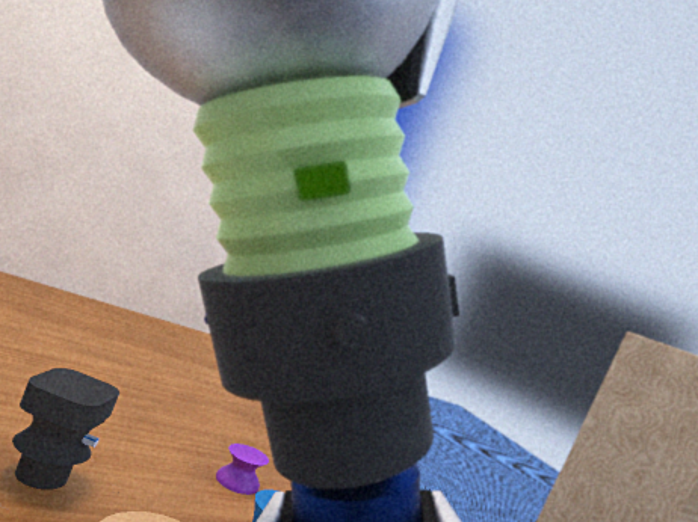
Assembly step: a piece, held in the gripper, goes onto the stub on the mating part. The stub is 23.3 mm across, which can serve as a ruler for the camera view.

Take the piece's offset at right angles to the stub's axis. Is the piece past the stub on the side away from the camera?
No

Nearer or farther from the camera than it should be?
nearer

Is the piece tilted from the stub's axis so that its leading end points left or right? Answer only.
Right

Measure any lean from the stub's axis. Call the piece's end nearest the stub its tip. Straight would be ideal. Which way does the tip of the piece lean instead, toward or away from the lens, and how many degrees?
Away from the lens, 6°

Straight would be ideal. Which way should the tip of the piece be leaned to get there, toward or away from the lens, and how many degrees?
Toward the lens, 6°

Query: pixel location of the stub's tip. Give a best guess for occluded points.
[354, 460]

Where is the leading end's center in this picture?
[353, 445]

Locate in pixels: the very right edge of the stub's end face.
[407, 458]

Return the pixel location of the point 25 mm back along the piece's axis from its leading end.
[330, 307]

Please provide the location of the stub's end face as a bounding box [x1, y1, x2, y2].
[301, 441, 407, 484]

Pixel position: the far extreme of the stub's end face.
[353, 441]

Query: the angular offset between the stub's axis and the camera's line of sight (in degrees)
68

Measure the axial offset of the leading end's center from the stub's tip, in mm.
4.0

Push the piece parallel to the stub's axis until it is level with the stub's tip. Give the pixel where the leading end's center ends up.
[354, 466]
